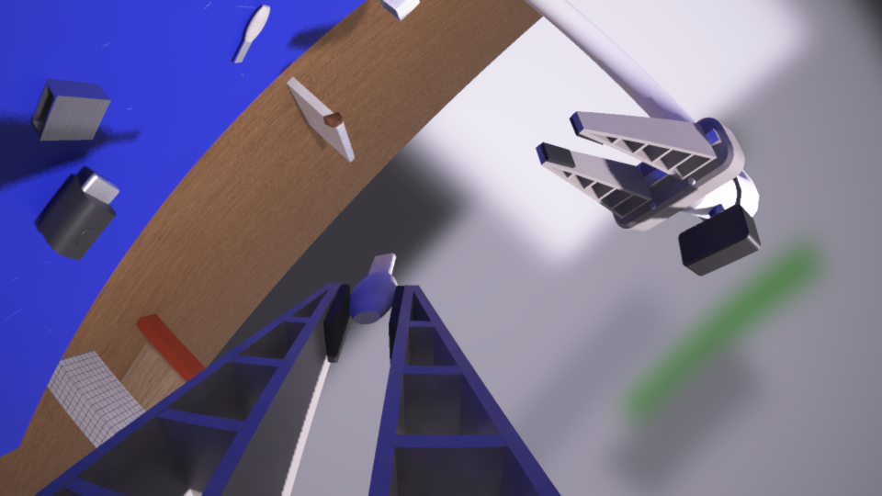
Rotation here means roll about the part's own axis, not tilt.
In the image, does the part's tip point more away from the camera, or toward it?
Away
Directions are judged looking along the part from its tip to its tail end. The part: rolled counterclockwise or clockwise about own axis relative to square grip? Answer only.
Clockwise
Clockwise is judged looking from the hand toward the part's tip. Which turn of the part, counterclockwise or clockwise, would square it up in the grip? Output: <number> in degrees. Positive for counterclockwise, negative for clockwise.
-12
